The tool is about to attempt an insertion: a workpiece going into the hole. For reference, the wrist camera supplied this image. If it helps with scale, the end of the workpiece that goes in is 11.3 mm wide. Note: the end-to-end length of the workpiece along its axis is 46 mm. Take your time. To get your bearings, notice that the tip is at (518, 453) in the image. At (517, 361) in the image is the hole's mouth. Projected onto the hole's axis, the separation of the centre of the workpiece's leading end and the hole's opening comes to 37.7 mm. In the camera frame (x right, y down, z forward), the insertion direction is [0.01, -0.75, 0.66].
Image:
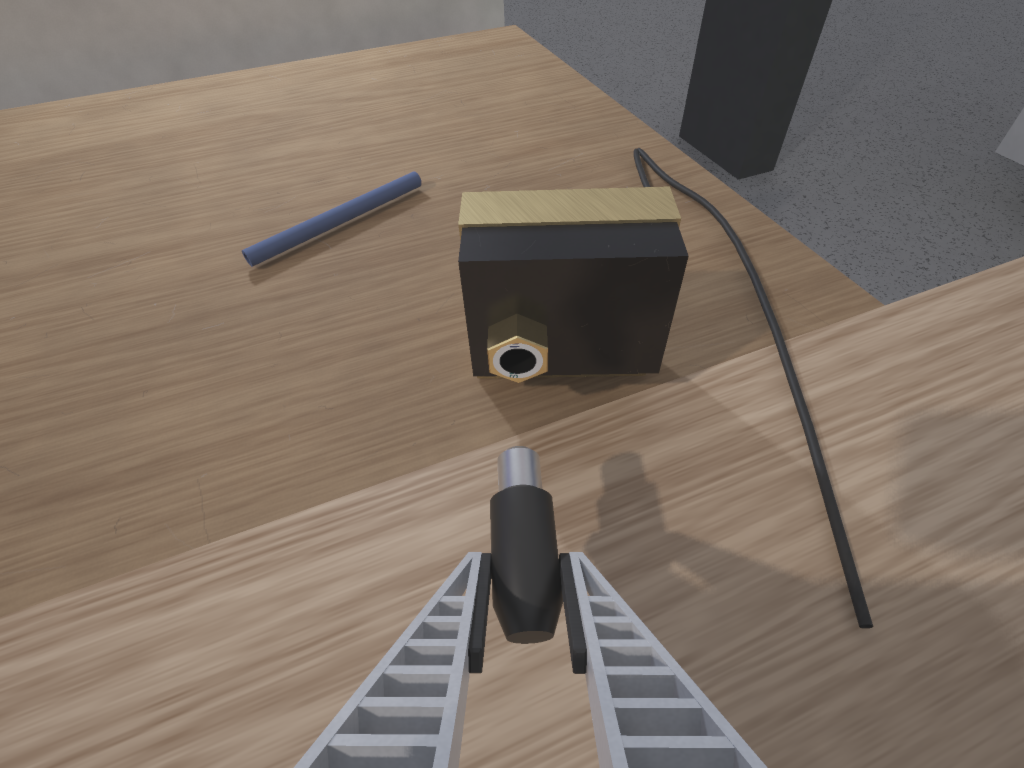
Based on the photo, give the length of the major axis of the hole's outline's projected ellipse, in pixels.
37 px
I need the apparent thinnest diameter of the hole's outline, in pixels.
25 px
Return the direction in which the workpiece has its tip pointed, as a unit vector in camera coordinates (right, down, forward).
[-0.05, -0.78, 0.63]
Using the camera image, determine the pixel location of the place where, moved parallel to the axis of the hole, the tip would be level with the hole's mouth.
(518, 353)
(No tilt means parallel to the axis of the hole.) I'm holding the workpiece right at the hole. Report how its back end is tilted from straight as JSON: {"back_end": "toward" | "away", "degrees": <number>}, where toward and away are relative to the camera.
{"back_end": "away", "degrees": 2.1}
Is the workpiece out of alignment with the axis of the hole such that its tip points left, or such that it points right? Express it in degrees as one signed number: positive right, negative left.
-3.1
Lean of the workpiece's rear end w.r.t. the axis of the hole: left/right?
Right
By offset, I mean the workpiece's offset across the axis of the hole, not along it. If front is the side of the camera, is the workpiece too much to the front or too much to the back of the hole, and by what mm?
Too much to the front, 4 mm.
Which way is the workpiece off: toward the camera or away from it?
Toward the camera, 4 mm.
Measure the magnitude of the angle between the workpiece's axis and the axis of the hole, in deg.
3.8 degrees
